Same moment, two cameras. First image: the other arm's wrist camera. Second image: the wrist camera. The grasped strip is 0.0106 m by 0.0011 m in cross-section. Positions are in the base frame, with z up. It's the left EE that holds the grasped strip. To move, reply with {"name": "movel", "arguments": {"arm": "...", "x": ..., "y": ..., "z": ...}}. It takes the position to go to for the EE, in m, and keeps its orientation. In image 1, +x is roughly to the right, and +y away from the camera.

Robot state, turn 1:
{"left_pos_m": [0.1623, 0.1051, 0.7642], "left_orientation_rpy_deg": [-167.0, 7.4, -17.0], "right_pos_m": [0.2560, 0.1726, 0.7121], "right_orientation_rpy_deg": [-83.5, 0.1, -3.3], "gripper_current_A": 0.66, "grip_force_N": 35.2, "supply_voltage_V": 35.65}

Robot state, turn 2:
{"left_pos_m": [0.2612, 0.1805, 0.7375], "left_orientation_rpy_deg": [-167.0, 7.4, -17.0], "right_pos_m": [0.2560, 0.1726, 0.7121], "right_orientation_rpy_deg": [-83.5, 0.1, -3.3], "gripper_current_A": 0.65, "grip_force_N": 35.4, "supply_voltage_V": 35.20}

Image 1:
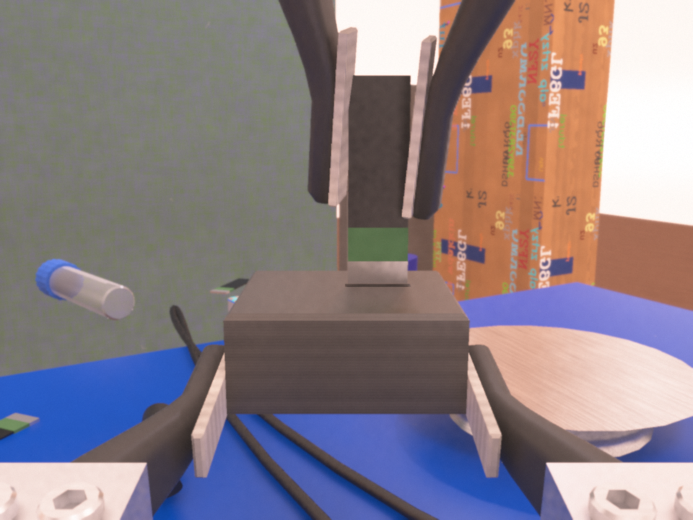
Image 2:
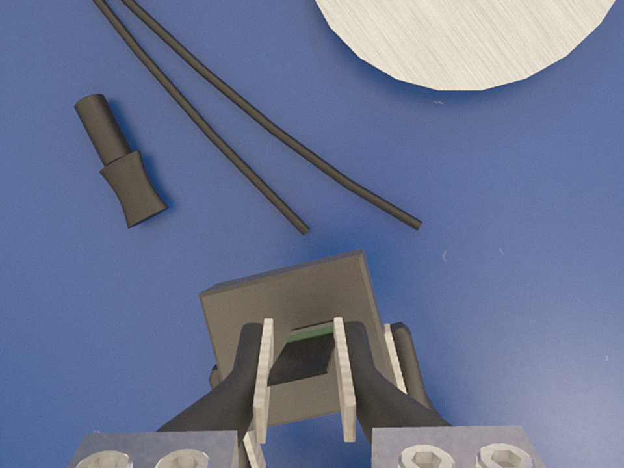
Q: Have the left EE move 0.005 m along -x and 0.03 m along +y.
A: {"name": "movel", "arguments": {"arm": "left", "x": 0.2562, "y": 0.2105, "z": 0.7375}}

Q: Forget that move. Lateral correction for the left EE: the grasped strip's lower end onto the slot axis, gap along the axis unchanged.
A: {"name": "movel", "arguments": {"arm": "left", "x": 0.2612, "y": 0.1803, "z": 0.7375}}
